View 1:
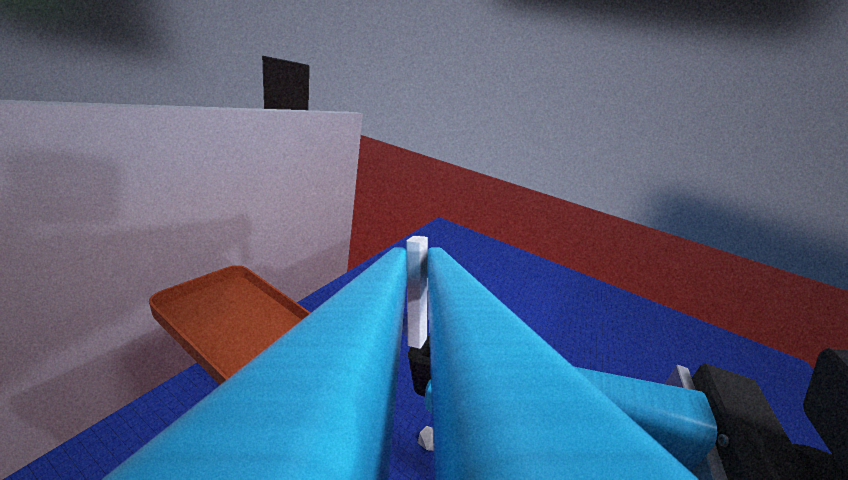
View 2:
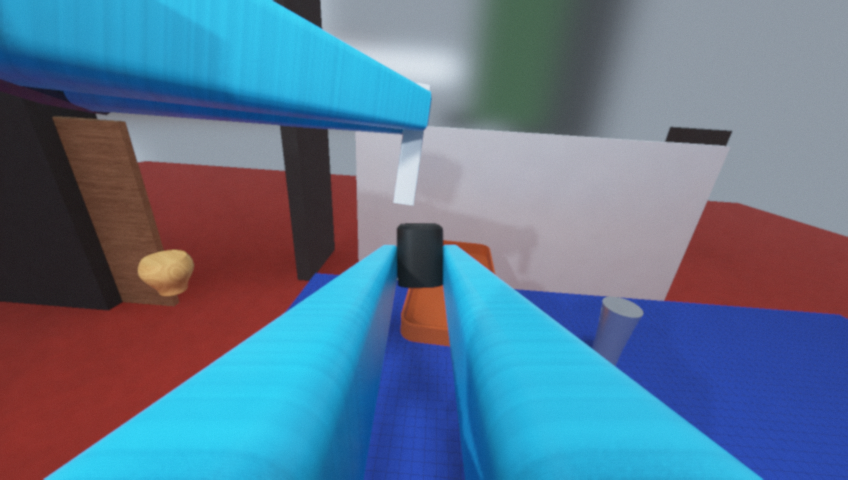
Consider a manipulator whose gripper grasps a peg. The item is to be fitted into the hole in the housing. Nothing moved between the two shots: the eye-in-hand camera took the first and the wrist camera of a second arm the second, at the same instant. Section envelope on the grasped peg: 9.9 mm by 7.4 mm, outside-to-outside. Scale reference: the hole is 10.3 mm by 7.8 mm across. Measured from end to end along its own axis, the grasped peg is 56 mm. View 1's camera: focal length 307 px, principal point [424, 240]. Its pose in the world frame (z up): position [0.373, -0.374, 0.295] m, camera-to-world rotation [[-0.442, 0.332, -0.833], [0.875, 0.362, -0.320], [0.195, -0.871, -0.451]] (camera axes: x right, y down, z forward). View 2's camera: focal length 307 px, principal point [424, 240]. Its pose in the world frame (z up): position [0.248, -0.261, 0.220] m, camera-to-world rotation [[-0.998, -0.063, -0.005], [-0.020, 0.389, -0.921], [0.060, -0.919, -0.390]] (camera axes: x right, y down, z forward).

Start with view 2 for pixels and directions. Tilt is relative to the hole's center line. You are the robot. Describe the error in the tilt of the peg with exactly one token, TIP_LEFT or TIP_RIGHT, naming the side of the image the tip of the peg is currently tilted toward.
TIP_LEFT
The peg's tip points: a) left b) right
a
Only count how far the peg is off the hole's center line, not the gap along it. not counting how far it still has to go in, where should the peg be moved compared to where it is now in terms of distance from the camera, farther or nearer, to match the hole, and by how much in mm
nearer, 4.6 mm
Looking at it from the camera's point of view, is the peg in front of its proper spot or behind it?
behind
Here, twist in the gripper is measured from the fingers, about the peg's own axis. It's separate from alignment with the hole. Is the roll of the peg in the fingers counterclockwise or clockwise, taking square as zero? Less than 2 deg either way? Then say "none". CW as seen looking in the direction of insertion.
Clockwise
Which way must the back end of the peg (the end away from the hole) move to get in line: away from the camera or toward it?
Away from the camera
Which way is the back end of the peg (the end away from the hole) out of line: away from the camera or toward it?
Toward it
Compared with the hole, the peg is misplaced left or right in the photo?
Left
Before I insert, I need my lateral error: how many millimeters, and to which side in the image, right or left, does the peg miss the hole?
5.9 mm, left
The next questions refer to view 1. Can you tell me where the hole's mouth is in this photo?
[431, 350]
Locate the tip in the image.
[417, 341]
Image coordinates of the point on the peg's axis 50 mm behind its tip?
[417, 250]
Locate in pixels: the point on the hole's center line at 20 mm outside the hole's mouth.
[427, 320]
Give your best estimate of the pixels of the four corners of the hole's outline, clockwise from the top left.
[428, 342], [441, 345], [434, 358], [421, 355]
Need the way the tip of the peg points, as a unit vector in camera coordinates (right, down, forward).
[0.00, 0.96, 0.29]
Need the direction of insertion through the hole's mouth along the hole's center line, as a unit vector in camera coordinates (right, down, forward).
[0.11, 0.91, 0.39]
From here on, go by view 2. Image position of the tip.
[403, 203]
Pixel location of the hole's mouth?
[415, 223]
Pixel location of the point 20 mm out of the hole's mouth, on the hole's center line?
[415, 182]
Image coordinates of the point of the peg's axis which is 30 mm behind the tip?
[411, 142]
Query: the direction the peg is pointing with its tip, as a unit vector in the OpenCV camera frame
[-0.15, 0.98, 0.14]
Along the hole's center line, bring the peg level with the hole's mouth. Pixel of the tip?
[403, 223]
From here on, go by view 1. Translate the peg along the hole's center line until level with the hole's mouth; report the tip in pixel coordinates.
[419, 356]
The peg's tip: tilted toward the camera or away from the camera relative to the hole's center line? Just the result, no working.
Toward
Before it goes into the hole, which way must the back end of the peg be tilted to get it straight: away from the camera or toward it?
The back end must be tilted 6° toward the camera.
